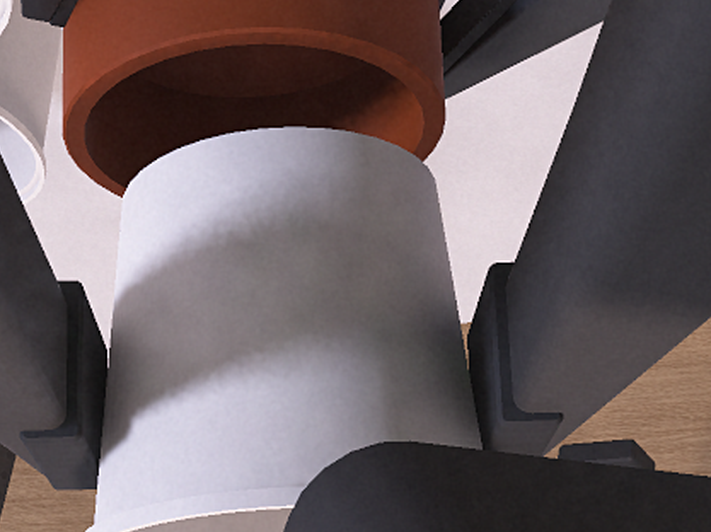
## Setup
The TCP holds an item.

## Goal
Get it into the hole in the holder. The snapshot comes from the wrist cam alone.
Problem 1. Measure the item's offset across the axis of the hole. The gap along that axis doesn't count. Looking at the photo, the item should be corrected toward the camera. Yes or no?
Yes
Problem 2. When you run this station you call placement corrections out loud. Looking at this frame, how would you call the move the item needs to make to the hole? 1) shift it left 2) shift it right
1
